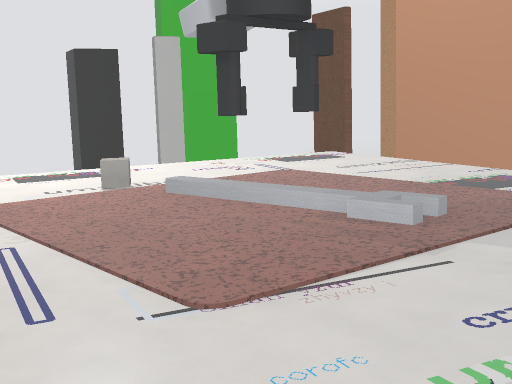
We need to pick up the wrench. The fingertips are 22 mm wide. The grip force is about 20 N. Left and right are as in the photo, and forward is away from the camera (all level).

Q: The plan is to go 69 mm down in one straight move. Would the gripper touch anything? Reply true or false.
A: false
